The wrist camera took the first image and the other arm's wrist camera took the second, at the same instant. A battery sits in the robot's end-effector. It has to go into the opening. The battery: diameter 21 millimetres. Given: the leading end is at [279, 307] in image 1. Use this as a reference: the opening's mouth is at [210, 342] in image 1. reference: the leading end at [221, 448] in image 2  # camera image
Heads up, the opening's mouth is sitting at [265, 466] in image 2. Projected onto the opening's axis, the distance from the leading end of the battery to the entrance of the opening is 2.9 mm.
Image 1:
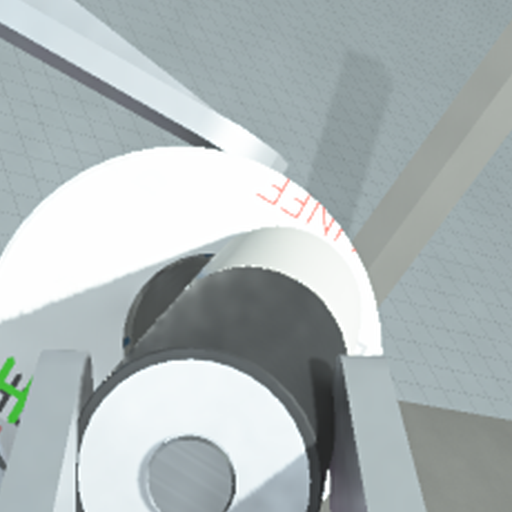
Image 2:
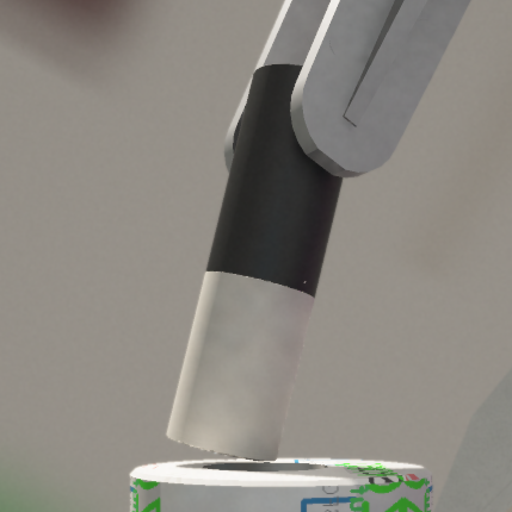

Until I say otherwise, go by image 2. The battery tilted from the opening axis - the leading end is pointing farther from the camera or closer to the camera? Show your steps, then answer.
If it were straight, the battery would be seen about 87° from end-on
It's seen about 84° from end-on
Its back end leans 87 - 84 = 3° closer to the camera, so its leading end points farther from the camera
So: Farther

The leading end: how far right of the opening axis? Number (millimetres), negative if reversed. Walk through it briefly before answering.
Leading end at [221, 448], opening at [265, 466]
Gap along the axis ≈ 2.9 mm
Pushed straight in, it lands at [221, 464]
Its miss has a component of 44.2 px left
Scale that way ≈ 5.48 px/mm
Offset = 44.2 / 5.48 = 8.1 mm
So: -8.1

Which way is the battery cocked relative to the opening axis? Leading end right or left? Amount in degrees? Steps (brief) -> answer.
Leading end at [221, 448]
50 mm back along its center line: [283, 189]
If it were straight, that would be at [222, 185]
The difference has a component of 60.8 px right
At about 5.29 px/mm, that's 60.8 / 5.29 = 11.5 mm
Its back end leans asin(11.5 / 50) = 13° that way, so its leading end points left
So: 13° left

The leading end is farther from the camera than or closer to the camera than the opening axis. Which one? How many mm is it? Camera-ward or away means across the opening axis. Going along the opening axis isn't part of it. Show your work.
Leading end at [221, 448], opening at [265, 466]
Gap along the axis ≈ 2.9 mm
Pushed straight in, it lands at [221, 464]
Its miss has a component of 2.2 px farther from the camera
Scale that way ≈ 0.39 px/mm
Offset = 2.2 / 0.39 = 5.6 mm
So: 5.6 mm farther

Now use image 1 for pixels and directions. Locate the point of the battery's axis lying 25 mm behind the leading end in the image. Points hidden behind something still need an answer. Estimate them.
[257, 351]

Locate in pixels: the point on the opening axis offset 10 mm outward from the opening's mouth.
[211, 345]

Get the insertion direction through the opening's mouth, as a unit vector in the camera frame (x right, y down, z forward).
[-0.01, 0.19, 0.98]

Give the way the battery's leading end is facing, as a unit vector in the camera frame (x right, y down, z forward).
[0.14, 0.01, 0.99]

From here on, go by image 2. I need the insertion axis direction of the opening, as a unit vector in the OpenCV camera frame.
[0.00, 1.00, -0.07]

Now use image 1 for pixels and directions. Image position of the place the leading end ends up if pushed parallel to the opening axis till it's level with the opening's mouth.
[278, 307]

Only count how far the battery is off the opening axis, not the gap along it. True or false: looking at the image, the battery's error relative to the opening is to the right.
True

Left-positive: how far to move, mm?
8.8 mm

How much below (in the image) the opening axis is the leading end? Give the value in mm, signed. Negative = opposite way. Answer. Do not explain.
-4.4

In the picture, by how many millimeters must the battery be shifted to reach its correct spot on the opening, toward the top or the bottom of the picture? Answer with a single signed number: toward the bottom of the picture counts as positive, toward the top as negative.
+4.4 mm
